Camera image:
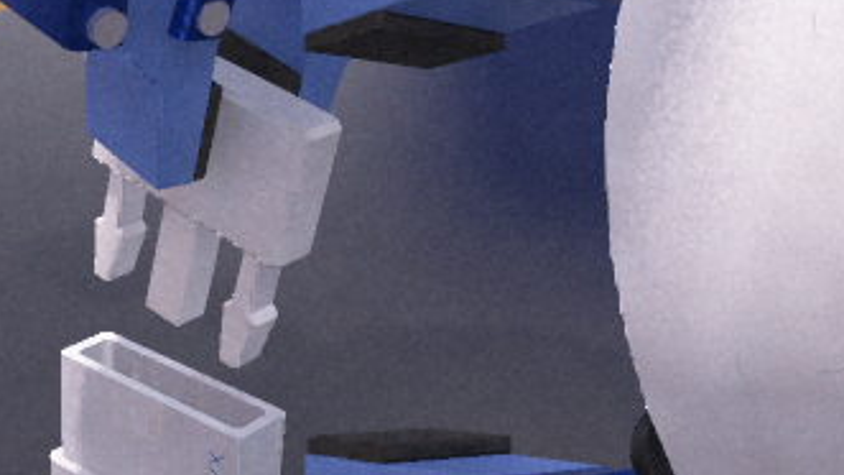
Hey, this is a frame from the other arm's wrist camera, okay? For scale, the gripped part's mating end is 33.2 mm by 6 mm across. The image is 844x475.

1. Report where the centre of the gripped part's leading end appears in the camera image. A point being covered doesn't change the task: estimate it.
(174, 312)
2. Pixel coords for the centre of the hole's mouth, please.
(168, 381)
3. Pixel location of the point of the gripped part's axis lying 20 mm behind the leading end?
(197, 198)
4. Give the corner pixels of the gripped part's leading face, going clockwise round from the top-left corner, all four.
(92, 271), (119, 260), (260, 355), (234, 369)
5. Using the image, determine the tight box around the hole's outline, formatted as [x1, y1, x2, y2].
[75, 337, 269, 430]
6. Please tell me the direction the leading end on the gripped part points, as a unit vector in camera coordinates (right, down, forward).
[-0.14, 0.81, 0.57]
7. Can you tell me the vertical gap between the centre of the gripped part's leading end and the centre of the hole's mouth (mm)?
12.1 mm
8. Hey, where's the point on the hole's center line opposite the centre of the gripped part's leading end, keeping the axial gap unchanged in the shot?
(170, 310)
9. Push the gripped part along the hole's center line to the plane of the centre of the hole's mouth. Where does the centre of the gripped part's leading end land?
(172, 382)
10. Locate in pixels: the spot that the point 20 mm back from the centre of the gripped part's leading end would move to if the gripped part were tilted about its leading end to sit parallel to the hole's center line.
(178, 187)
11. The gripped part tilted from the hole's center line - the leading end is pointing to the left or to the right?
left
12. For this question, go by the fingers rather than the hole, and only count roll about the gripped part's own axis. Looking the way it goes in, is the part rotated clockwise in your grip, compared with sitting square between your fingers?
No
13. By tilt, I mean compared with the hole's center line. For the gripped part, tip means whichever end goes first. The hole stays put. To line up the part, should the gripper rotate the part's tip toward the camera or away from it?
Rotate the tip 9° toward the camera.
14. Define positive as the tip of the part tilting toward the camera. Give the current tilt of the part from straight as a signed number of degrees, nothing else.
-9
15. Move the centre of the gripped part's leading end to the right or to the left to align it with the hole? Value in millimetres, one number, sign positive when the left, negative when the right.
0.5
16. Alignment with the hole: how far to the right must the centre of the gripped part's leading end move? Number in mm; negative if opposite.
-0.5
